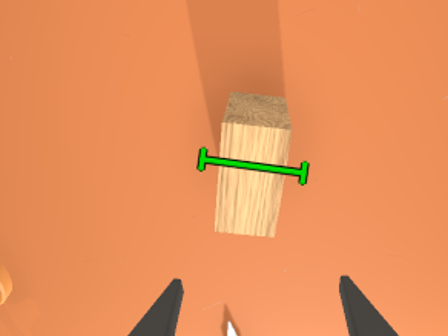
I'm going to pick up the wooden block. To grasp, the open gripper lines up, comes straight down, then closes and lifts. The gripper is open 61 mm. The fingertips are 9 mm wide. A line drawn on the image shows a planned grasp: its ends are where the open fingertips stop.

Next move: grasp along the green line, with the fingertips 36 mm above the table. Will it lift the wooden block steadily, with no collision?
Yes
